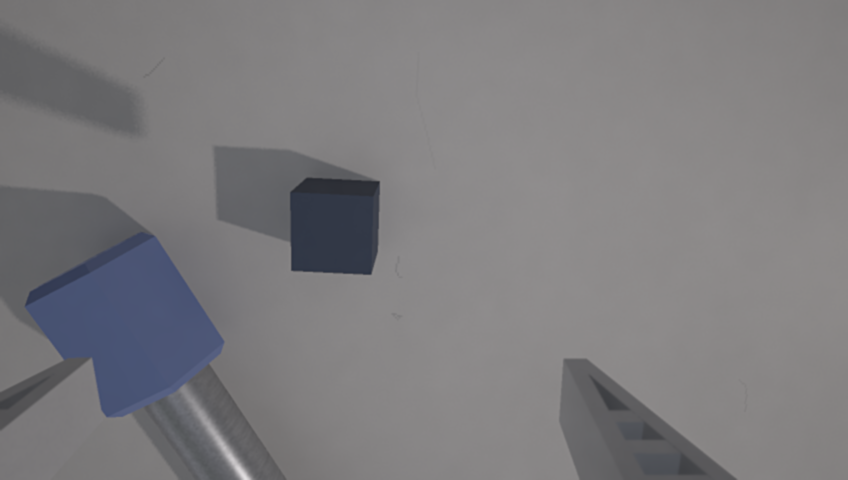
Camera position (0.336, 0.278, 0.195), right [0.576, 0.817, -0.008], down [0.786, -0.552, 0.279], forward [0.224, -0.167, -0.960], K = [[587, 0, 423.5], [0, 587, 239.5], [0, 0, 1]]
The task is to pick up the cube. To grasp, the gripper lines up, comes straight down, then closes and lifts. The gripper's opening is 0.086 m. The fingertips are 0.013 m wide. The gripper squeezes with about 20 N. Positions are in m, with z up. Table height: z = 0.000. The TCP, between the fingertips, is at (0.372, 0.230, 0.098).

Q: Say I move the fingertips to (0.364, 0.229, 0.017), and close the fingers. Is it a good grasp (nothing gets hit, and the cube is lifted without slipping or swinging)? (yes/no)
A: yes

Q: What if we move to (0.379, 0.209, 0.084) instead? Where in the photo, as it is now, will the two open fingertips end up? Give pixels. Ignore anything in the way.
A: (84, 430) and (480, 431)

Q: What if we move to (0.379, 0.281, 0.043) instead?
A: (367, 199) and (694, 199)
